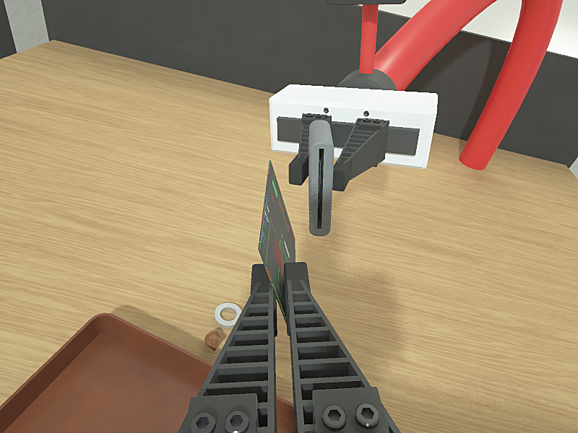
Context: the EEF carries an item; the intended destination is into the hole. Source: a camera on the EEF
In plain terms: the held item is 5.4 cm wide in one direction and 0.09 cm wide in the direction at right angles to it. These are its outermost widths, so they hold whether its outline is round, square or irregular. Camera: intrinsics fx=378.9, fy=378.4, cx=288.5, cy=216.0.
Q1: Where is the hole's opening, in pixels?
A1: (320, 191)

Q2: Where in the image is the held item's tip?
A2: (282, 201)

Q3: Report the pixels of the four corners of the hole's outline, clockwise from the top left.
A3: (319, 148), (324, 148), (321, 228), (317, 228)

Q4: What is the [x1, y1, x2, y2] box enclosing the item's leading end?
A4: [270, 162, 294, 236]

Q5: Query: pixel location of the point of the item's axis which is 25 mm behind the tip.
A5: (282, 223)

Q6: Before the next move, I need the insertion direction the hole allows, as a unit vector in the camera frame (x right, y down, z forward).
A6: [0.03, -0.53, 0.85]

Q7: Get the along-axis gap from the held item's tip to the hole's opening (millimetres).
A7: 13.5

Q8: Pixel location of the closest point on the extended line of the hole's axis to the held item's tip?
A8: (321, 201)

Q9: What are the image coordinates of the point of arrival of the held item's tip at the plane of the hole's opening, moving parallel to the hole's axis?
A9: (284, 190)

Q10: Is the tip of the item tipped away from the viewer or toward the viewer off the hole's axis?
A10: away

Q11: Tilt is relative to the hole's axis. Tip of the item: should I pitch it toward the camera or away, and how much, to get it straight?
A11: Toward, 2°

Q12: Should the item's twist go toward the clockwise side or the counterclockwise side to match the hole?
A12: clockwise

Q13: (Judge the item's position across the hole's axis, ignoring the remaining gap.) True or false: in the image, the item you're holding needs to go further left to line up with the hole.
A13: False

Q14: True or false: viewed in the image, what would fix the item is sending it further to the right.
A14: True

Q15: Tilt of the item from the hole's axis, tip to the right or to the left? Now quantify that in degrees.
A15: 2° left

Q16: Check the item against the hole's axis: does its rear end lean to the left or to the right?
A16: right

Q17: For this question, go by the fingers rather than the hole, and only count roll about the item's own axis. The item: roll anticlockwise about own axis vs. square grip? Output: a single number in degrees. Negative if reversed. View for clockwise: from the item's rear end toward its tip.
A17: +14

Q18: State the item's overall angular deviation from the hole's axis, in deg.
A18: 2
